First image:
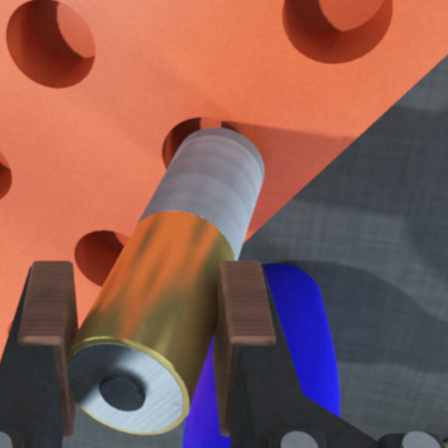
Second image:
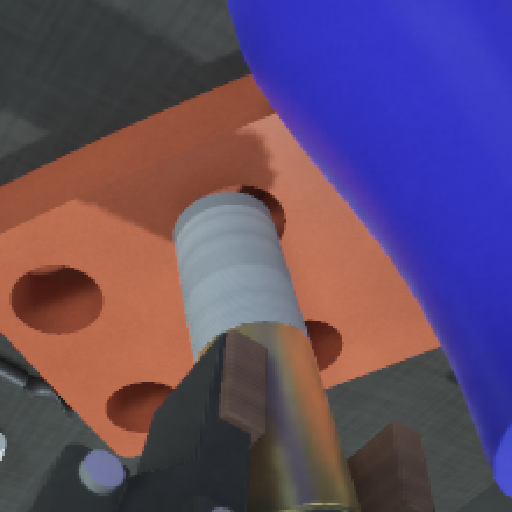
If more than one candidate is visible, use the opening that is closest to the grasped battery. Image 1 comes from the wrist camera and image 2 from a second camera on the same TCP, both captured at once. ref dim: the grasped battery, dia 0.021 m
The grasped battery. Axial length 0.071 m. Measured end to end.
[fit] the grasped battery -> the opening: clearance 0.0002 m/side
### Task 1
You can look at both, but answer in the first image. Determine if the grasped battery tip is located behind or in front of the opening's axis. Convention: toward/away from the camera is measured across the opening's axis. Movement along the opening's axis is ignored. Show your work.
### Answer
The first image: leading end at (219, 167), opening at (205, 157)
The second image: leading end at (223, 230), opening at (236, 226)
Let g be the gap along the axis, d the offset away from the first image's camera, and s the offset to the right in the first image
s ≈ 3.8 mm
In the first image it looks 1.2 mm out along the axis: 0.53 g + 0.85 d - 0.02 s = 1.2
In the second image it looks 0.2 mm out along the axis: 0.62 g - 0.45 d - 0.64 s = 0.2
Solving: g = 3.7 mm, d = -0.8 mm
Answer: In front

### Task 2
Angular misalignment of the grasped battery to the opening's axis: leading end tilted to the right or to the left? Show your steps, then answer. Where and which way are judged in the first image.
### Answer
Leading end at (219, 167)
50 mm back along its center line: (159, 305)
If it were straight, that would be at (177, 314)
The difference has a component of 19.4 px to the left
At about 5.69 px/mm, that's 19.4 / 5.69 = 3.4 mm
Its rear end leans asin(3.4 / 50) = 4° that way, so its leading end points to the right
Answer: Right

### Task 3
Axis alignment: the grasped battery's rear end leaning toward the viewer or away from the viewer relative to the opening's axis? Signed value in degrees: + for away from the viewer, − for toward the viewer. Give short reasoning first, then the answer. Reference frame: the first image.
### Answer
If it were straight, the grasped battery would be seen about 33° from end-on
It's seen about 32° from end-on
Its rear end leans 33 - 32 = 1° toward the viewer, so its leading end points away from the viewer
Answer: -1

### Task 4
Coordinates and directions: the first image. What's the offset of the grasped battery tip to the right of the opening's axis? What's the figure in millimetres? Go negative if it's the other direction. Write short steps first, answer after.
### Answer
Leading end at (219, 167), opening at (205, 157)
Gap along the axis ≈ 3.7 mm
Pushed straight in, it lands at (221, 159)
Its miss has a component of 16.0 px to the right
Scale that way ≈ 4.22 px/mm
Offset = 16.0 / 4.22 = 3.8 mm
Answer: +3.8

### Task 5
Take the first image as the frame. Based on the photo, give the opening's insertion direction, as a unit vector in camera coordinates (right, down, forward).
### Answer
[0.23, -0.57, 0.79]

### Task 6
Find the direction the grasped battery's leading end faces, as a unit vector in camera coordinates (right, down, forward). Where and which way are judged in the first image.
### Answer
[0.29, -0.54, 0.79]

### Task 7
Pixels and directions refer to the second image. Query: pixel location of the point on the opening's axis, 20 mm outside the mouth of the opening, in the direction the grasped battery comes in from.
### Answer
(249, 289)

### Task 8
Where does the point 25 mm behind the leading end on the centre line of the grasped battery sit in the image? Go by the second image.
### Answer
(244, 319)

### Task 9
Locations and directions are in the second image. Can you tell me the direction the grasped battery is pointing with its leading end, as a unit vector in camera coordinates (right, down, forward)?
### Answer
[-0.21, -0.74, 0.64]

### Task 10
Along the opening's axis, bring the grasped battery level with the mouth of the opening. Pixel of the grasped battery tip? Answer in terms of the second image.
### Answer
(221, 219)
